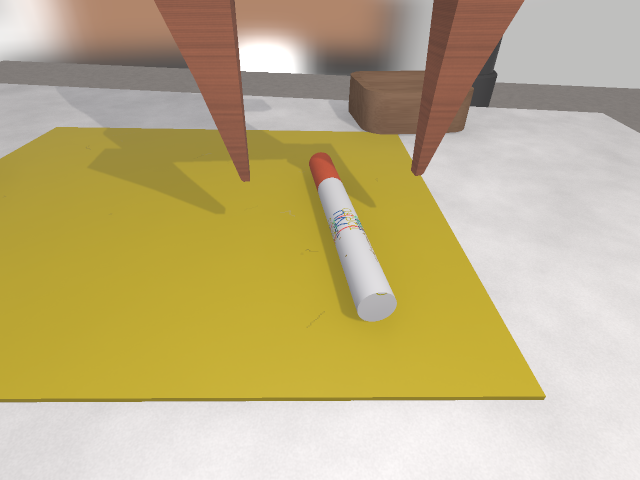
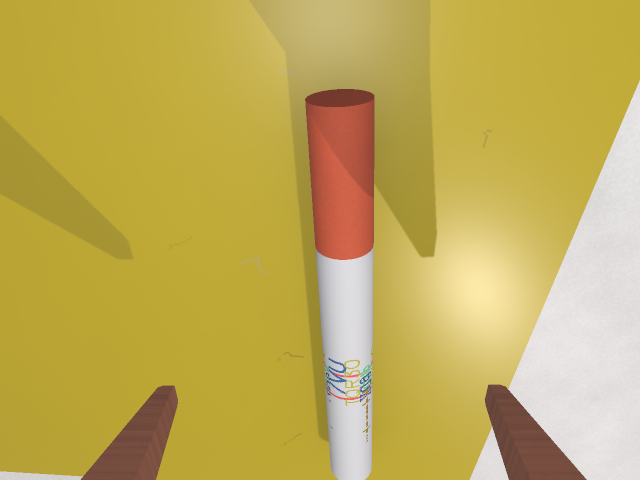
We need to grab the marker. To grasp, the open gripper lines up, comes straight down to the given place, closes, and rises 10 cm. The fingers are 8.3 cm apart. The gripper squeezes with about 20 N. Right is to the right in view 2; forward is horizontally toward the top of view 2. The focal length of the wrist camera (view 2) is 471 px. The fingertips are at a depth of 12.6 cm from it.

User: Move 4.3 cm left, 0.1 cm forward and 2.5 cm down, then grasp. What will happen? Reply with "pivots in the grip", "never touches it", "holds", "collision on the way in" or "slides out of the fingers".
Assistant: collision on the way in
